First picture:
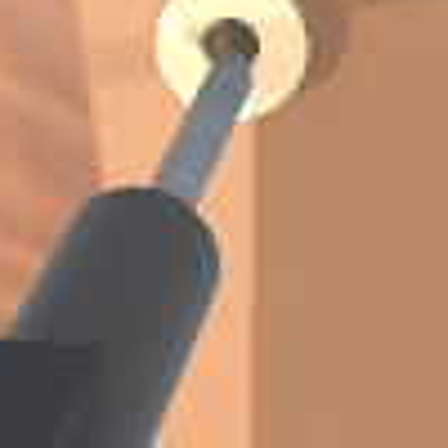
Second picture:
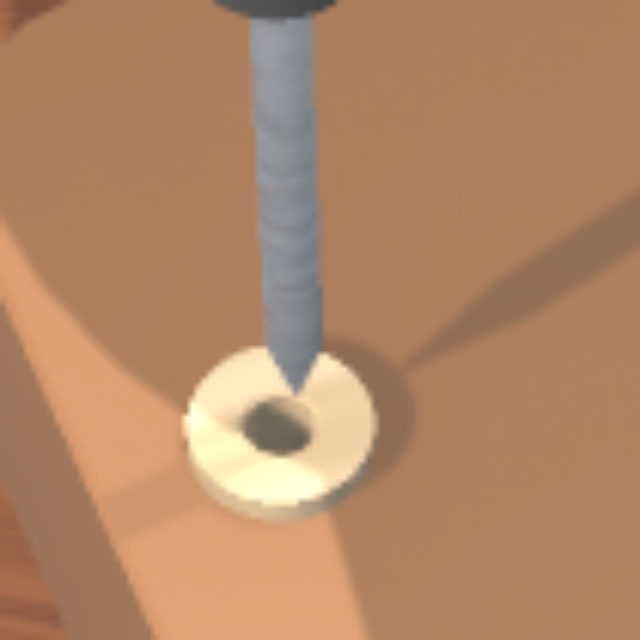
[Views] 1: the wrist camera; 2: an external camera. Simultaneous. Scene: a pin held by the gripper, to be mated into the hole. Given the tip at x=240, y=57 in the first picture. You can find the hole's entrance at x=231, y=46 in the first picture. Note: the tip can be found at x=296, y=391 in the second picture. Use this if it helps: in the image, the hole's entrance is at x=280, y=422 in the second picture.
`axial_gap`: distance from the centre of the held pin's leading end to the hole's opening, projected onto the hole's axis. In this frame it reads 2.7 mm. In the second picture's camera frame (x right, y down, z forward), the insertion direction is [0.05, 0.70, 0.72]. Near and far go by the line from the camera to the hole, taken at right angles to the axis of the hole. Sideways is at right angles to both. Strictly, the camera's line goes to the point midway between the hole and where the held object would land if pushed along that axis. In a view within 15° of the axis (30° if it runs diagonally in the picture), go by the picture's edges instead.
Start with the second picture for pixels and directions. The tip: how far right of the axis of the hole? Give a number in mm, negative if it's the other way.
1

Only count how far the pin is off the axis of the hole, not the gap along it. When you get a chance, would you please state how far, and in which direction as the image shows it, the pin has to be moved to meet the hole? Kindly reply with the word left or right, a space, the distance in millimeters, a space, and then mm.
left 1 mm
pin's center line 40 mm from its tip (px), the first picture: x=135, y=271
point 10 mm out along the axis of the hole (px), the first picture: x=208, y=91
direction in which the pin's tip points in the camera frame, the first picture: [0.04, -0.29, 0.96]
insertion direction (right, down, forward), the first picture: [0.04, -0.29, 0.96]
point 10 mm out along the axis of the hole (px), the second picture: x=275, y=319
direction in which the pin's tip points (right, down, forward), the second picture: [0.05, 0.70, 0.72]
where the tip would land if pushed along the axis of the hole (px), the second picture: x=297, y=417
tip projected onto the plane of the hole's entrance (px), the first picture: x=245, y=46
